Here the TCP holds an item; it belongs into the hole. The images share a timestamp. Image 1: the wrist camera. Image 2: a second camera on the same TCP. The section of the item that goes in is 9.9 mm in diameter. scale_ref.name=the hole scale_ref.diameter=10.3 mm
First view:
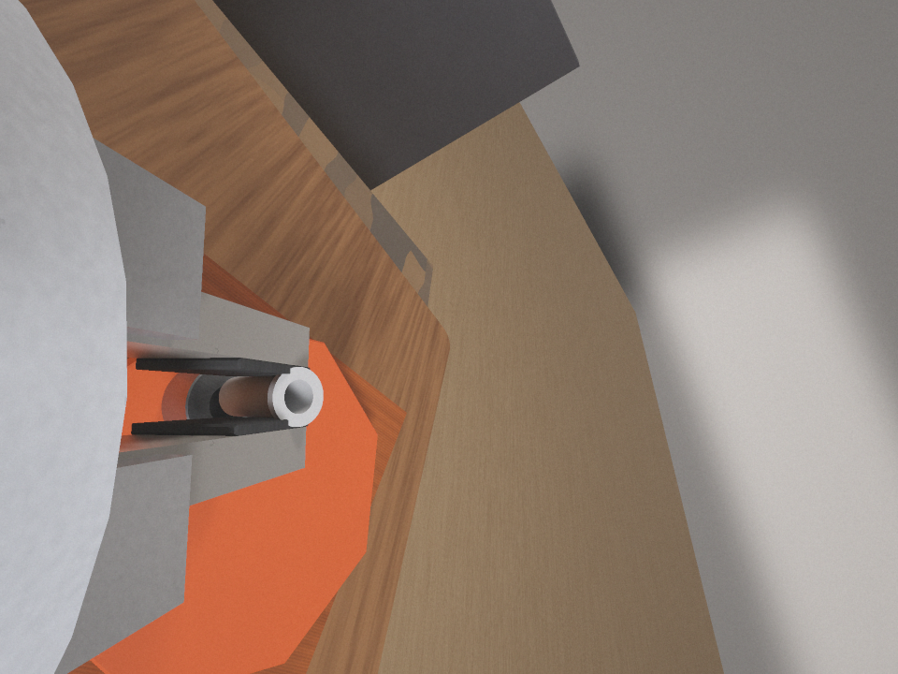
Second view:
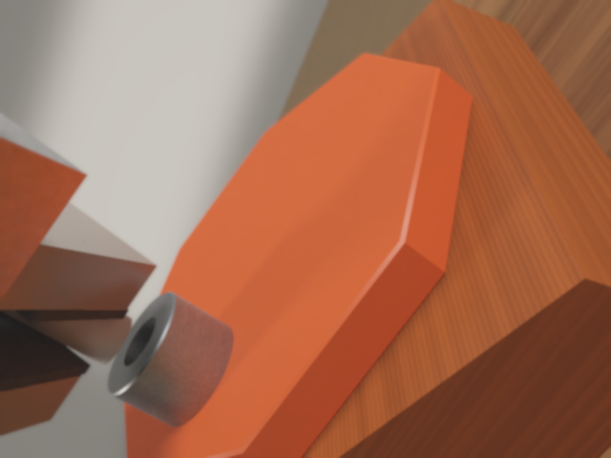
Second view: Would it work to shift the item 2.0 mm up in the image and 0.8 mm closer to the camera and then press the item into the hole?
Yes. It's already straight, so go ahead.
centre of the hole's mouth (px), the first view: x=228, y=404
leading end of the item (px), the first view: x=237, y=396
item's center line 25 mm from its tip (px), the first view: x=295, y=396
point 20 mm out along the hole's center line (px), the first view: x=272, y=405
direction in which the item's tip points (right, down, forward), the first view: [-0.77, 0.07, 0.63]
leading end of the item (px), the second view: x=116, y=341
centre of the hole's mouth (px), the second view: x=139, y=341
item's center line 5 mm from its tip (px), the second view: x=93, y=328
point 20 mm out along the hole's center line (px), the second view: x=44, y=288
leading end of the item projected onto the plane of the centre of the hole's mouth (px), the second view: x=133, y=350
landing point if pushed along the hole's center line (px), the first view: x=230, y=396
